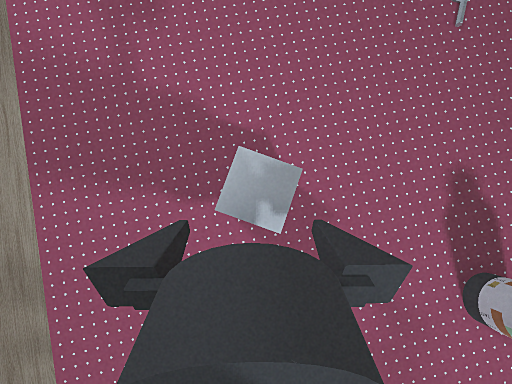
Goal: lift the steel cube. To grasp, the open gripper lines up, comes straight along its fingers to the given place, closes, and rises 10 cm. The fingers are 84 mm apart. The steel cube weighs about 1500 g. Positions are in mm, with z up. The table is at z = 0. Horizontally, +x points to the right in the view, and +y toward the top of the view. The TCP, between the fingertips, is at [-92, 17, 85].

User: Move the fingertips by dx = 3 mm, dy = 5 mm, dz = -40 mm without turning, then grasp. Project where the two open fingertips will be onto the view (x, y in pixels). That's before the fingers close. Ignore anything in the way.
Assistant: [207, 216] and [301, 215]

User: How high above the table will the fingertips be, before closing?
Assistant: 45 mm

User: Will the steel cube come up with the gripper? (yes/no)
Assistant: no
